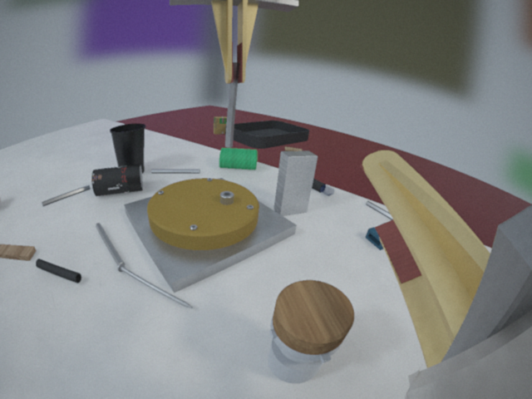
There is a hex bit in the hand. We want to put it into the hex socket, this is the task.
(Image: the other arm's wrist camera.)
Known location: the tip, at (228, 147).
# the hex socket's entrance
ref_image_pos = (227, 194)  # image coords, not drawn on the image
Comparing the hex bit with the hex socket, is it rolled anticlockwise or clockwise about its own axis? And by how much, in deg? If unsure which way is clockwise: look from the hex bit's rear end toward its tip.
Hard to tell from this view: probably between 56° clockwise and 5° anticlockwise. I'd look again from closer, or from another side.
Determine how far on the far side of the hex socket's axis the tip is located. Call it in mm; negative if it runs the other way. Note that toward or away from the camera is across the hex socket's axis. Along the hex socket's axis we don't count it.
2.9
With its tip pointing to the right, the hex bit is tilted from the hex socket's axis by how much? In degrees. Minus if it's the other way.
-1
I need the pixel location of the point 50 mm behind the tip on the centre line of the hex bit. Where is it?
(233, 87)
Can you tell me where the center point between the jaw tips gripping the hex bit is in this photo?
(235, 83)
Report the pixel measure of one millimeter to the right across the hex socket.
1.1
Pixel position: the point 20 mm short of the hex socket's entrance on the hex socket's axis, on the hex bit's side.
(227, 173)
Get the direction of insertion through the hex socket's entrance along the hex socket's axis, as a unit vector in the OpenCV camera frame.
[-0.10, 0.87, 0.48]
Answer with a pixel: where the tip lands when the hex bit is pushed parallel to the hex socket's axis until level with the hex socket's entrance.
(227, 192)
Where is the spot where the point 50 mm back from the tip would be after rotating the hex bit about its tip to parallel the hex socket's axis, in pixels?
(232, 87)
